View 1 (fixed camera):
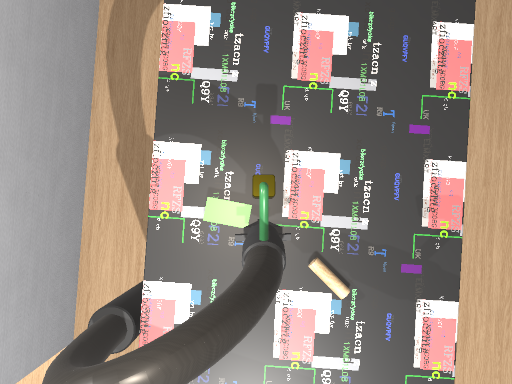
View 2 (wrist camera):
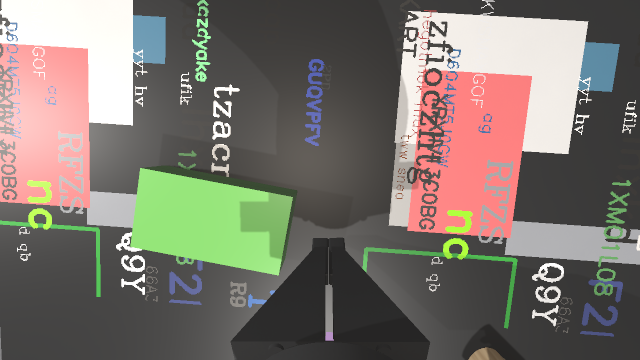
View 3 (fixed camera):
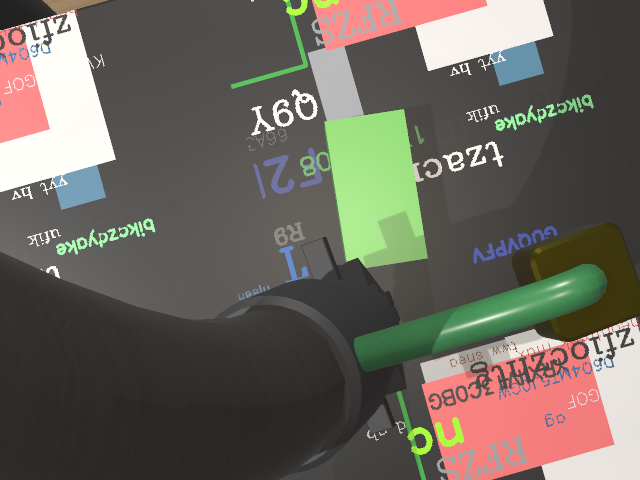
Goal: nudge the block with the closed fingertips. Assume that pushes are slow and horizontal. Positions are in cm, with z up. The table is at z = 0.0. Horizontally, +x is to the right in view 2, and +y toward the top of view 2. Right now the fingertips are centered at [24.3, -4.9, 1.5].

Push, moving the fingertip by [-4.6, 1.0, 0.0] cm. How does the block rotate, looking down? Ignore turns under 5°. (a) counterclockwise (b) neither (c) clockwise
b

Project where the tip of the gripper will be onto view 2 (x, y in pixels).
[250, 225]

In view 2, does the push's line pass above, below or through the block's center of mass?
Through it
